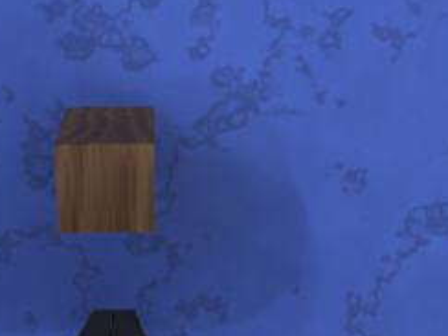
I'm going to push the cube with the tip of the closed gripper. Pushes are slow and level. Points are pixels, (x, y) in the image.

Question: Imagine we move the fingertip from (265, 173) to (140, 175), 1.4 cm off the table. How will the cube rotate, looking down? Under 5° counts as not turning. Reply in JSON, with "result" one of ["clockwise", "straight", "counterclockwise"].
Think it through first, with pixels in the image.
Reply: In the image, it goes mostly left.
The center of mass is at (108, 166). Projected to the push's height, it's at (107, 175).
The push's line passes through the center of mass.
Pushing left, through the center of mass, slides it with almost no turn.
Answer: {"result": "straight"}
